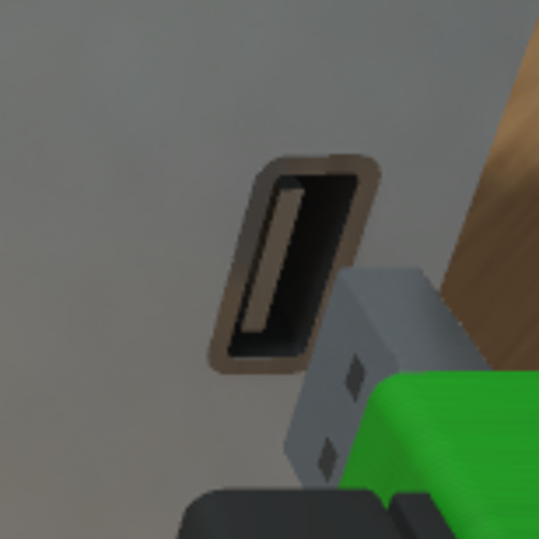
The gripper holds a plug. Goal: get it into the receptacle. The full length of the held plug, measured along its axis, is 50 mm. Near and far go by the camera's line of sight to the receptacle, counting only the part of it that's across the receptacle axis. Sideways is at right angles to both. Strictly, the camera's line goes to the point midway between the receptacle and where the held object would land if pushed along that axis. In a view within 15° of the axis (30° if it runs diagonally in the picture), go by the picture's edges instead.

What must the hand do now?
It's lined up and straight, so push it straight in.
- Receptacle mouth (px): (290, 269)
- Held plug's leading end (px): (347, 360)
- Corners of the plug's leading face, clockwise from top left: (337, 265), (421, 264), (357, 448), (279, 449)
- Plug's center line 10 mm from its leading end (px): (412, 466)
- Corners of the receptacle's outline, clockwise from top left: (275, 174), (361, 173), (304, 357), (224, 357)
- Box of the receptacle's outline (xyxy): [224, 173, 361, 357]
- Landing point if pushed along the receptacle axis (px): (290, 267)
